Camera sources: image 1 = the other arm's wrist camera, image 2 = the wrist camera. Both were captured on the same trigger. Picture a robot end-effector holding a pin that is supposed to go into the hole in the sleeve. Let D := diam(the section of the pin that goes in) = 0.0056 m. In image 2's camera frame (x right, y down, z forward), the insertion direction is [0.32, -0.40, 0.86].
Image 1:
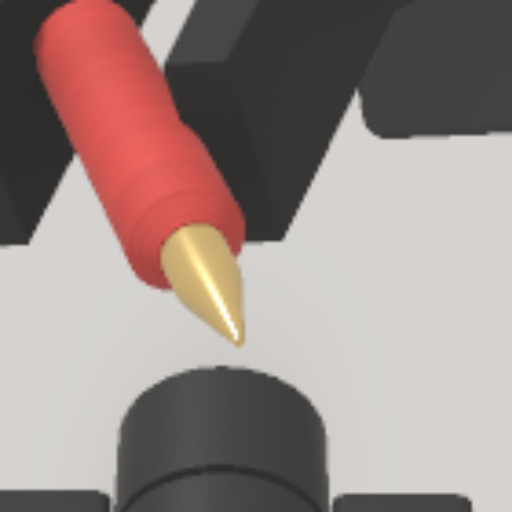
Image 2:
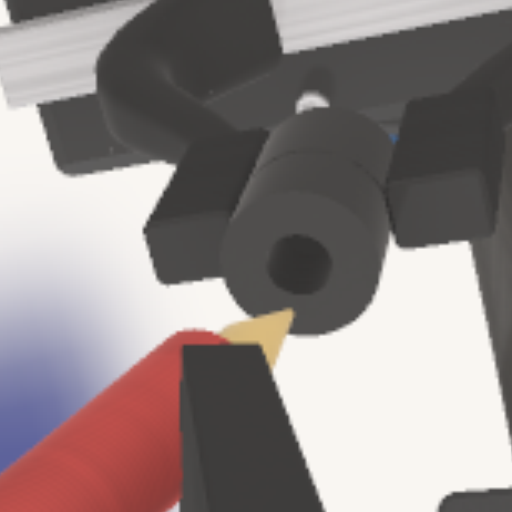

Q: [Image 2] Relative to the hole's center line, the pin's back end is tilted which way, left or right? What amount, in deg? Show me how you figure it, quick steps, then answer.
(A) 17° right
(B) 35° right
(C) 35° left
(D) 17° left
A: Tip at (289, 313)
30 mm back along its center line: (112, 470)
If it were straight, that would be at (227, 496)
The difference has a component of 119.0 px left
At about 13.42 px/mm, that's 119.0 / 13.42 = 8.9 mm
Its back end leans asin(8.9 / 30) = 17° that way, so its tip points right
Answer: D

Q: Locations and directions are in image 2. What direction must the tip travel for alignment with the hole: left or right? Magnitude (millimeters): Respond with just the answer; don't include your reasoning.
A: Left, 0.6 mm

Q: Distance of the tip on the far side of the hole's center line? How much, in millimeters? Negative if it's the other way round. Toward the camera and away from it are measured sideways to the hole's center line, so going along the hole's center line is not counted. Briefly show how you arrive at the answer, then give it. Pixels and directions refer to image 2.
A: Image 2: tip at (289, 313), hole at (299, 265)
Image 1: tip at (239, 342), hole at (222, 444)
Let g be the gap along the axis, d the offset away from image 2's camera, and s the offset to the right in image 2
s ≈ 0.6 mm
In image 2 it looks 4.3 mm out along the axis: 0.45 g + 0.89 d = 4.3
In image 1 it looks 7.9 mm out along the axis: 0.69 g + 0.63 d + 0.37 s = 7.9
Solving: g = 12.5 mm, d = -1.5 mm
Answer: -1.5

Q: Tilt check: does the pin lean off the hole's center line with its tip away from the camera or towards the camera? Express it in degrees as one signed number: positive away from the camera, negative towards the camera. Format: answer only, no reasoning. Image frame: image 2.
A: -5
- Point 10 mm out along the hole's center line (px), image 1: (223, 354)
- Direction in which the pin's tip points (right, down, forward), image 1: [0.30, 0.58, -0.76]
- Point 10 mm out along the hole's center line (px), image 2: (282, 312)
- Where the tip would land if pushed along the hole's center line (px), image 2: (309, 254)
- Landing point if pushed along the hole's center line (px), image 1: (239, 453)

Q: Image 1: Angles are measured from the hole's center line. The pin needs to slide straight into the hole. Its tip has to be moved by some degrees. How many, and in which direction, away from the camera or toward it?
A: 5 degrees, away from the camera.

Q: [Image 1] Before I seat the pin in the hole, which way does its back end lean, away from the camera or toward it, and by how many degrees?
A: Away from the camera, by 5 degrees.
